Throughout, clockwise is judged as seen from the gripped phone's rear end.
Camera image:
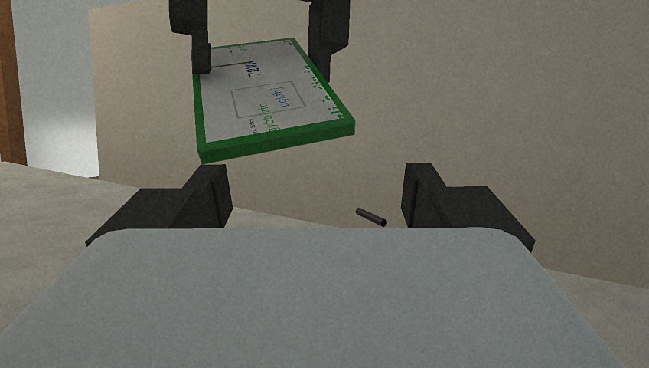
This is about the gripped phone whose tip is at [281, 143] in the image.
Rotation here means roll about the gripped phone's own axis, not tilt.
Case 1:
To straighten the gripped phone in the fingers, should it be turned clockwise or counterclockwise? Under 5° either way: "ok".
counterclockwise
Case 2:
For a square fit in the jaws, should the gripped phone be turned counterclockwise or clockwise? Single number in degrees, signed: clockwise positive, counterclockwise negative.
-15
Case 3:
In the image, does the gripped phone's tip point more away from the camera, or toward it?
toward
